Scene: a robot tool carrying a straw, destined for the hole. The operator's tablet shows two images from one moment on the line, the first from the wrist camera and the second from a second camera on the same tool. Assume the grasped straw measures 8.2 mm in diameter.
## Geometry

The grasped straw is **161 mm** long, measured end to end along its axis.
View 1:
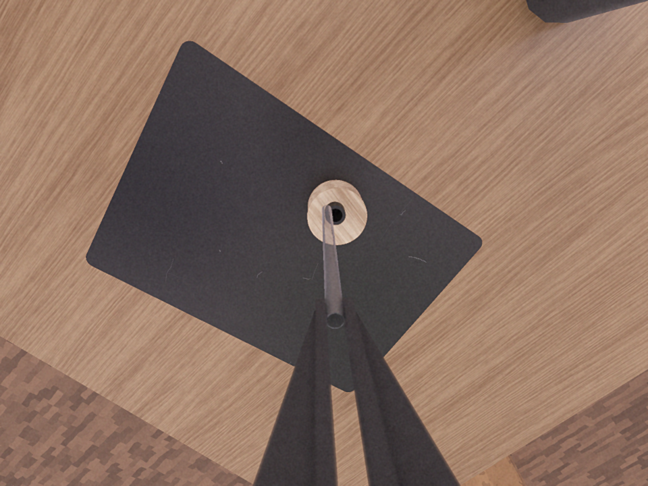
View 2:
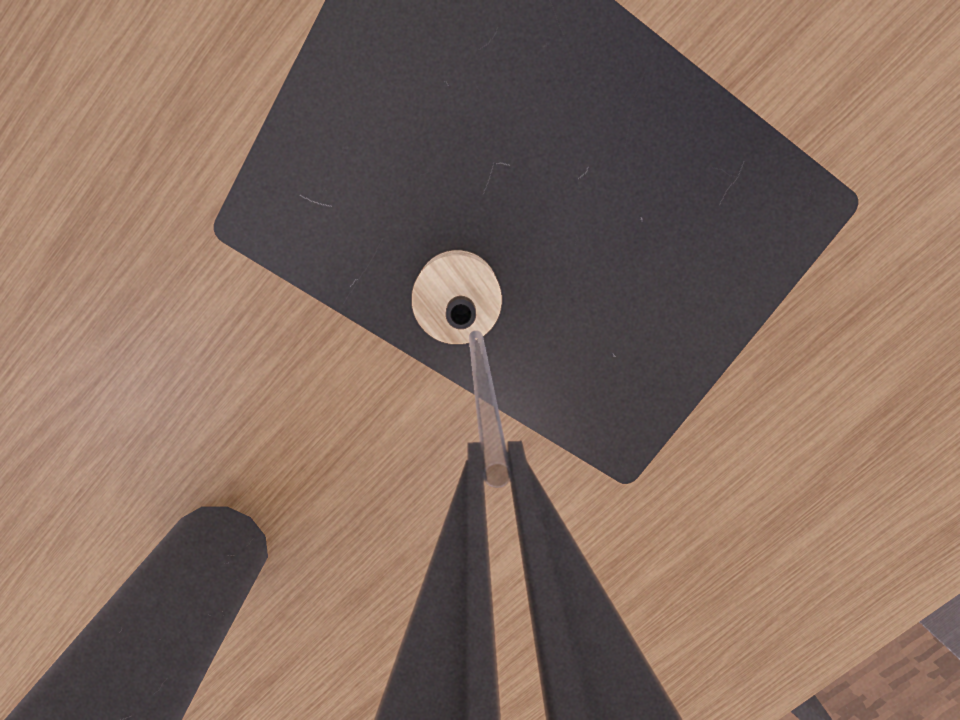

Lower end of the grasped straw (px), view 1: [326, 209]
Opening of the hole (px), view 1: [335, 215]
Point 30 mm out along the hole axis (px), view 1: [337, 226]
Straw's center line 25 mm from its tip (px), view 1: [327, 219]
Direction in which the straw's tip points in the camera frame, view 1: [0.00, -0.38, 0.93]
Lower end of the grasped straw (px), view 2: [475, 337]
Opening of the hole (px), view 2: [460, 314]
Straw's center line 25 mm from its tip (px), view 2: [477, 348]
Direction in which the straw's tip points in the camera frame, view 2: [-0.03, -0.29, 0.96]
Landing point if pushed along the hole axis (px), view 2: [475, 330]
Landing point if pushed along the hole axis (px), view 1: [325, 204]
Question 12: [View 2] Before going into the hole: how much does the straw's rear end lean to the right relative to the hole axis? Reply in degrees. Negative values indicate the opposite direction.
1
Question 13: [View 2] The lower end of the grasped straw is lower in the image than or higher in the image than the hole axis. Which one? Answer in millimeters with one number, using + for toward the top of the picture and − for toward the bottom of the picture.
-10.1
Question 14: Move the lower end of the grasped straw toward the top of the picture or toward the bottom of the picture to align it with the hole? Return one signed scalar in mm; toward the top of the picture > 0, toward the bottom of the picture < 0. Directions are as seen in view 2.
10.1
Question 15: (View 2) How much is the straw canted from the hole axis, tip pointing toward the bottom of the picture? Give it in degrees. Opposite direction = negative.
0
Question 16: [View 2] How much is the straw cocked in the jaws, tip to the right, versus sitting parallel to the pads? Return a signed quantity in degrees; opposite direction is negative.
-1
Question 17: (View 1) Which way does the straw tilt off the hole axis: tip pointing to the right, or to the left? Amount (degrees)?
1 degree right
